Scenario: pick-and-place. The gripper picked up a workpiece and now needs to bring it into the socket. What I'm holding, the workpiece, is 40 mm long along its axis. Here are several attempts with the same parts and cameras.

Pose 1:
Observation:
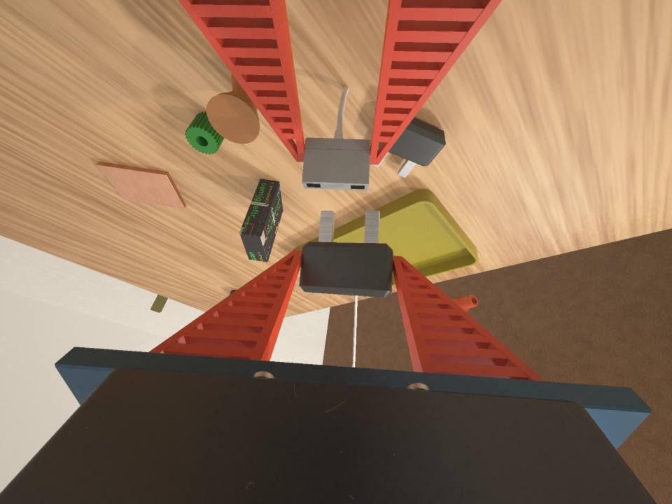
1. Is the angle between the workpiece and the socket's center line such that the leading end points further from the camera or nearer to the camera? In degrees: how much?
0 degrees
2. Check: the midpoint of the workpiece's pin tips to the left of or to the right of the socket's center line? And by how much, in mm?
right, 7.8 mm
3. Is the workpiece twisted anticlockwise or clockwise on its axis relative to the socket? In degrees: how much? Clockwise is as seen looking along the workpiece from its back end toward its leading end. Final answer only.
anticlockwise, 12 degrees
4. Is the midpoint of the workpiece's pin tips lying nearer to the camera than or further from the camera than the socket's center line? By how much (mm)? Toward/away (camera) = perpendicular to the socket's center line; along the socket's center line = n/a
nearer, 1.6 mm
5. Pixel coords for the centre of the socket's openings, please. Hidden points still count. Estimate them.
(335, 186)
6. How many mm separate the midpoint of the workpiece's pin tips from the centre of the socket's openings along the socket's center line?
13.1 mm

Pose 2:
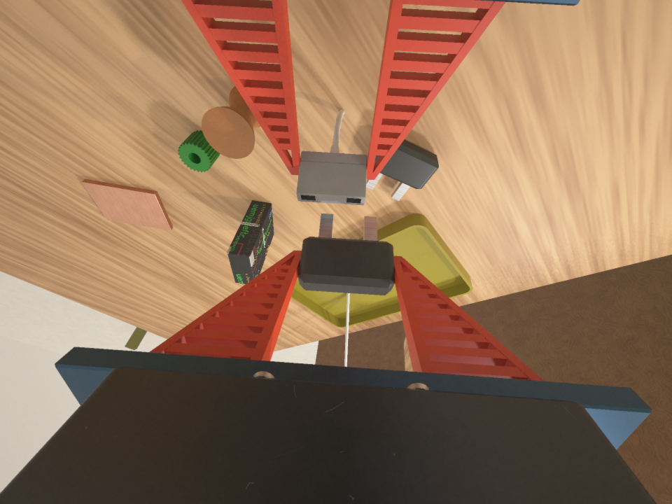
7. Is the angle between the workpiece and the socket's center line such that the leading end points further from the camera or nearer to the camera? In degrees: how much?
further, 13 degrees
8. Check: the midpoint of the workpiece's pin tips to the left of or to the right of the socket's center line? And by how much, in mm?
right, 9.4 mm
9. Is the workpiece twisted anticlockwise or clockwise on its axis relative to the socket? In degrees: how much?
0 degrees
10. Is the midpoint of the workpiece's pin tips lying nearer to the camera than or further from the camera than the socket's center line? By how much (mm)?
further, 9.9 mm
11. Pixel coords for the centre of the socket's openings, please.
(331, 199)
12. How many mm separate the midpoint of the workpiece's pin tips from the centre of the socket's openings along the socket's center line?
4.1 mm

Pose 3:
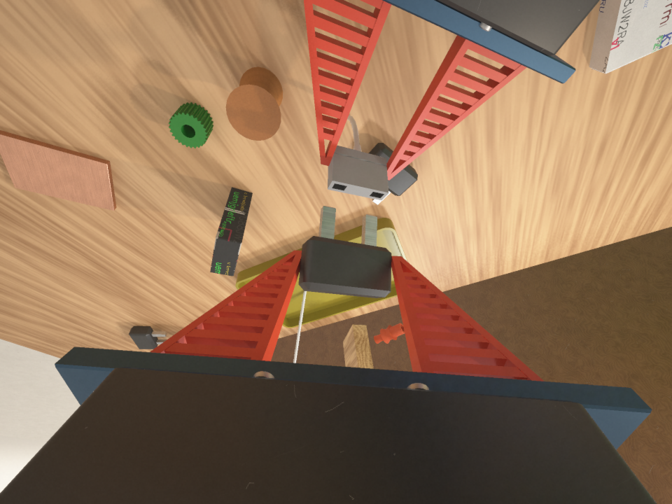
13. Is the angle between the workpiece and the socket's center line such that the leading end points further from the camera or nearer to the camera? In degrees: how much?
nearer, 6 degrees
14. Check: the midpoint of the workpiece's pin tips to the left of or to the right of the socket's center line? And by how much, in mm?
left, 4.7 mm
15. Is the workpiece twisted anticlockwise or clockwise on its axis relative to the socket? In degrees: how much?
clockwise, 1 degree
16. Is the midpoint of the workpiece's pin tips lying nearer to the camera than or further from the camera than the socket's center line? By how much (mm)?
nearer, 8.5 mm
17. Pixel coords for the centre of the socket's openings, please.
(358, 191)
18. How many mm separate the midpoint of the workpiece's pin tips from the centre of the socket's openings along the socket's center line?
17.2 mm

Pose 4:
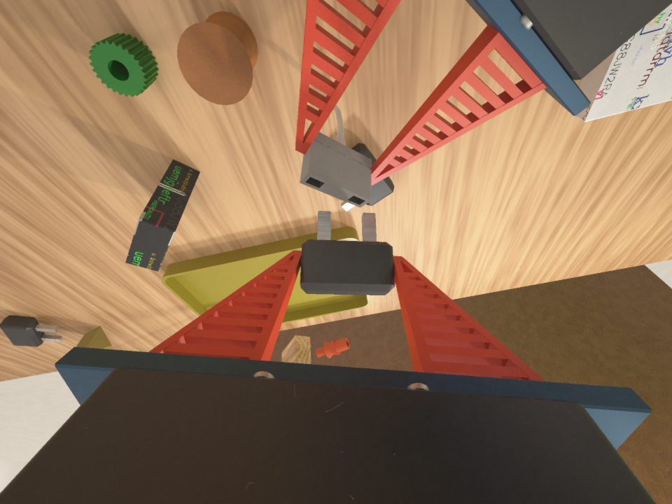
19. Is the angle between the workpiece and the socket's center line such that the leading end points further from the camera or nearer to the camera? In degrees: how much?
nearer, 2 degrees
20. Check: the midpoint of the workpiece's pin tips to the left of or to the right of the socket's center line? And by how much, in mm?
right, 5.3 mm
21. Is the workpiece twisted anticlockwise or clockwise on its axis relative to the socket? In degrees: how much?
anticlockwise, 29 degrees
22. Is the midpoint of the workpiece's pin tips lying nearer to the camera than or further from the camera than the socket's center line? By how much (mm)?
further, 16.4 mm
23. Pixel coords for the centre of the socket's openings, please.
(336, 191)
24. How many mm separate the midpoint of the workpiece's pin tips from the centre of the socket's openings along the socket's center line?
1.0 mm

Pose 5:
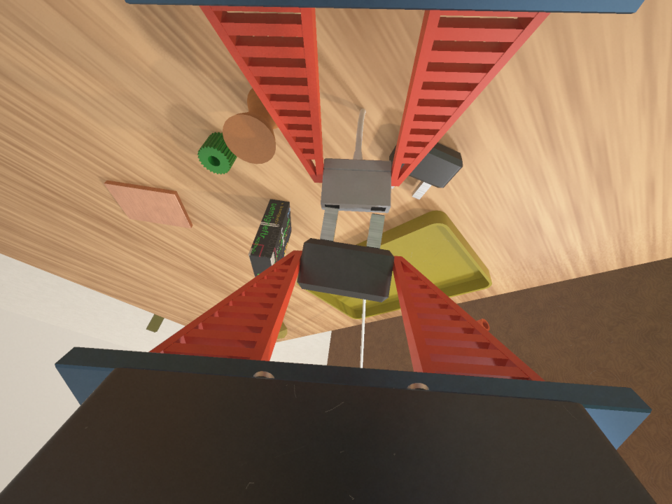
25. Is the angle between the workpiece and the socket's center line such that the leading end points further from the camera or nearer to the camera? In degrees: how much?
nearer, 9 degrees
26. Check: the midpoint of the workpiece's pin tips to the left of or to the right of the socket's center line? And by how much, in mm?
0.0 mm
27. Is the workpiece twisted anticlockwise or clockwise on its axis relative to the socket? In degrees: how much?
0 degrees
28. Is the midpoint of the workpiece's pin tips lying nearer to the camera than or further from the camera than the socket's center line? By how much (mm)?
nearer, 0.1 mm
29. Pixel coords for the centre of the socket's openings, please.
(355, 208)
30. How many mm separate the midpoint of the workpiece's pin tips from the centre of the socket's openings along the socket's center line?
1.8 mm

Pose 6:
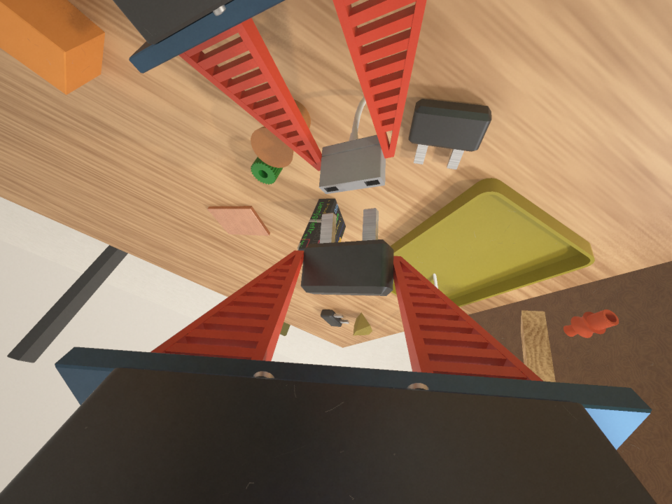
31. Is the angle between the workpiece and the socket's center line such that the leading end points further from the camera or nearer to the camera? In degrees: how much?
0 degrees
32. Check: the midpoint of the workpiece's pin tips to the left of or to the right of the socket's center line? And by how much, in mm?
left, 0.1 mm
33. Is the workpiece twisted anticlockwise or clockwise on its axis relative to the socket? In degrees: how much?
0 degrees
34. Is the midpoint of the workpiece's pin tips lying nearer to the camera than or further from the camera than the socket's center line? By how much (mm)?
0.0 mm
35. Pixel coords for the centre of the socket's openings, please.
(351, 186)
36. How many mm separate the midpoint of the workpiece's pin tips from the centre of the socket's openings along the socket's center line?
13.9 mm

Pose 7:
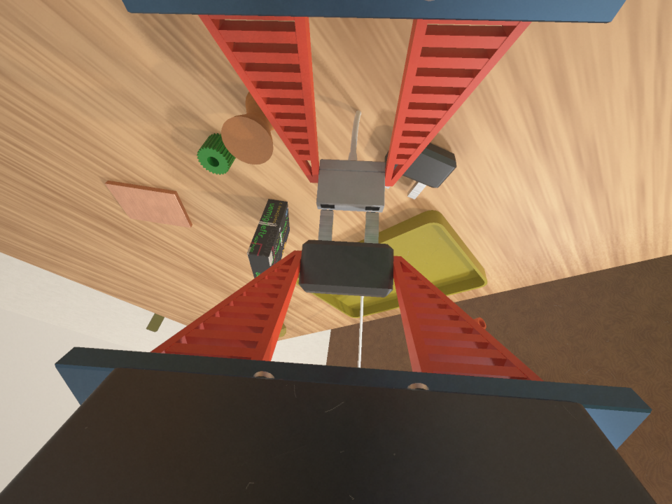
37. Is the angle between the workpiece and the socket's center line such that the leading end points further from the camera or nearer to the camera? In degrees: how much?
0 degrees
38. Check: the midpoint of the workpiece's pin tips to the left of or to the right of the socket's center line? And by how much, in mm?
0.0 mm
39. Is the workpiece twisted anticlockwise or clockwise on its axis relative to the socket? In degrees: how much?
0 degrees
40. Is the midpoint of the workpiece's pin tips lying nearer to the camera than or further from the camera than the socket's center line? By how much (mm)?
0.0 mm
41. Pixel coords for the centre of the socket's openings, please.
(349, 207)
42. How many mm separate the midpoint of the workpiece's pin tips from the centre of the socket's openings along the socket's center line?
2.4 mm

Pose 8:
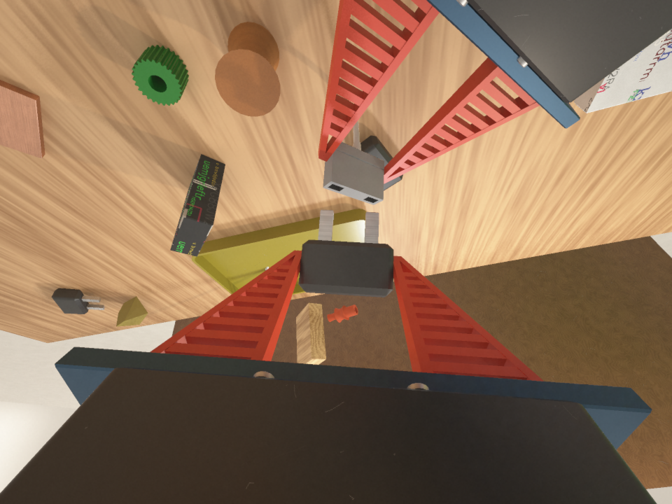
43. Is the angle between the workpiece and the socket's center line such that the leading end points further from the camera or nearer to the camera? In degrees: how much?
0 degrees
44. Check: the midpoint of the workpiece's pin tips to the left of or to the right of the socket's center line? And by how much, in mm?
left, 1.7 mm
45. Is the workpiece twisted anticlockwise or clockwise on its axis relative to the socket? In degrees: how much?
anticlockwise, 33 degrees
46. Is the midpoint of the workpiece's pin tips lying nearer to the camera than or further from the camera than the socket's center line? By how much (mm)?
nearer, 4.2 mm
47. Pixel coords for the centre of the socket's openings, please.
(354, 194)
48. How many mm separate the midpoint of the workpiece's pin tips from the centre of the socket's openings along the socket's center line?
11.7 mm
